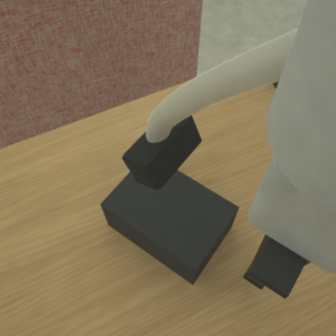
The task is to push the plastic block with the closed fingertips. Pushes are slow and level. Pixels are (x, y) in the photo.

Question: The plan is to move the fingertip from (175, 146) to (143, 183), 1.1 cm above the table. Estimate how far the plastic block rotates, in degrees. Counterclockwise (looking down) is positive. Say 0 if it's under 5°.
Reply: 18
